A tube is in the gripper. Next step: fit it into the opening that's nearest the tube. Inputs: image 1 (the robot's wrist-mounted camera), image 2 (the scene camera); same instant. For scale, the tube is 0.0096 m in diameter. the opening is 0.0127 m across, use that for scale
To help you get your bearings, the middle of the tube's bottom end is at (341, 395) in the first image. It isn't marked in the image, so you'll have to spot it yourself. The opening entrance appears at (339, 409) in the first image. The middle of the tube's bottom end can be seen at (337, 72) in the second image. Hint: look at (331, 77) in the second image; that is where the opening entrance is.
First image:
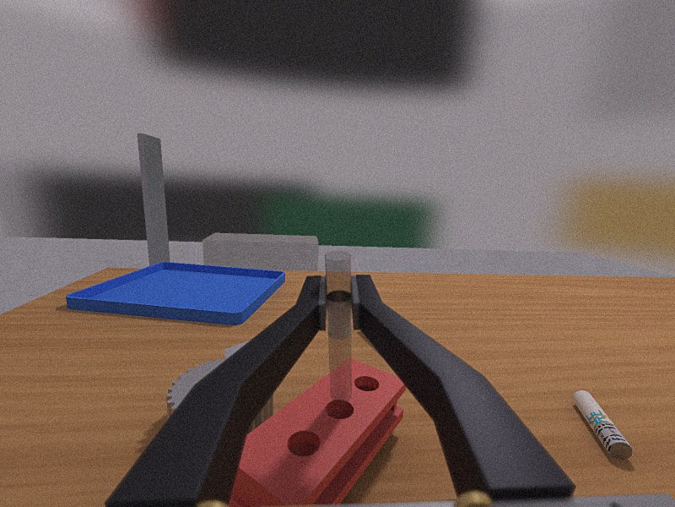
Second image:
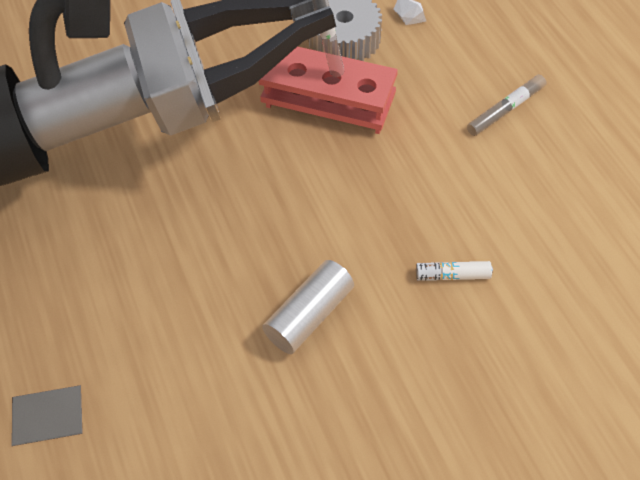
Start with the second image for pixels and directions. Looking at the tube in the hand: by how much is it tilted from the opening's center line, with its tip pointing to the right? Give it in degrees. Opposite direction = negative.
10.2
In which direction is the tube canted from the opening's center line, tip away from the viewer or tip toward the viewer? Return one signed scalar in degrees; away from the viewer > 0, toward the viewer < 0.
-0.8
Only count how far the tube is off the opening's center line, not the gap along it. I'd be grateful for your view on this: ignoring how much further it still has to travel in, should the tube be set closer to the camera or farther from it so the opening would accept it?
closer
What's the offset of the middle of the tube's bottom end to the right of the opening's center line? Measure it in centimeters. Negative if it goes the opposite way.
0.38
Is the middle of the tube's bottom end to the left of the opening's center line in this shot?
no
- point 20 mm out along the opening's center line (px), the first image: (341, 368)
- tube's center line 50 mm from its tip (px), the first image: (338, 299)
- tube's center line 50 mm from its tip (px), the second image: (323, 13)
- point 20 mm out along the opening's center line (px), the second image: (331, 55)
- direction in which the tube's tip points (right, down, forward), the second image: [0.19, 0.55, 0.81]
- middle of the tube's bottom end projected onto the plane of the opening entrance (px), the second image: (337, 76)
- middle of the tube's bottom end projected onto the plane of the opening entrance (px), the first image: (340, 403)
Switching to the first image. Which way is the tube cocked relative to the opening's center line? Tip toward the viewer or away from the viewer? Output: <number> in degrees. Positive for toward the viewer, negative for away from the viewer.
-9.6
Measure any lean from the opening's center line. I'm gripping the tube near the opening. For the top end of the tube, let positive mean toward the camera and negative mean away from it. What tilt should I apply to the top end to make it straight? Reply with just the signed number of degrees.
-9.6
